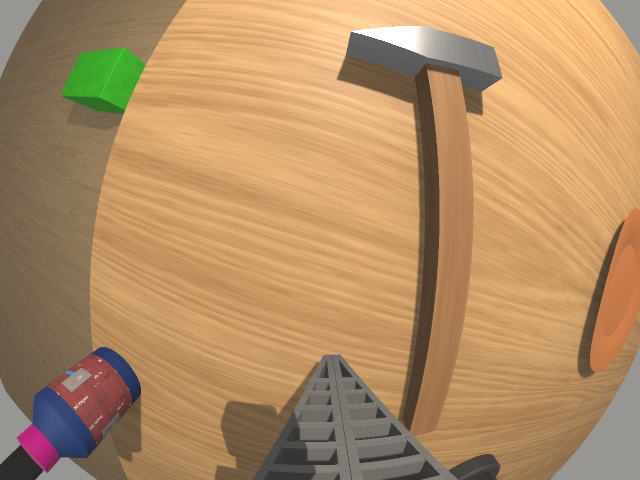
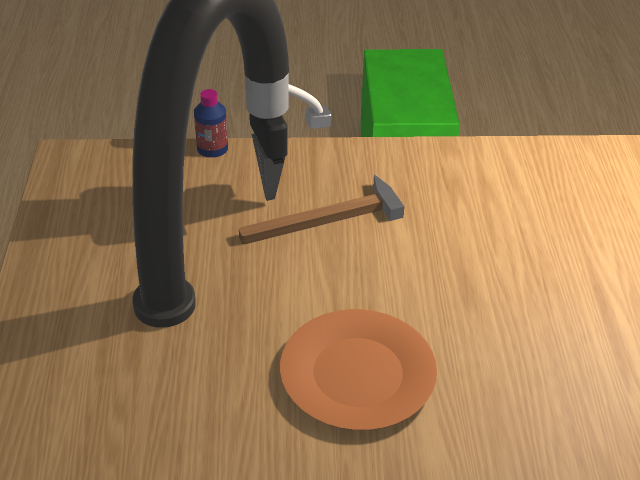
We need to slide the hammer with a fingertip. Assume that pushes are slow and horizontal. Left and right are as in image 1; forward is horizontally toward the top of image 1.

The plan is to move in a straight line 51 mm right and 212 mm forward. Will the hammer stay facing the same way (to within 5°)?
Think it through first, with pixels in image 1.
The push goes from (331, 364) to (412, 12).
In image 1, it goes mostly up.
The center of mass is at (444, 82).
The push's line passes left of the center of mass.
Pushing up, left of the center of mass, turns it clockwise.
Answer: No
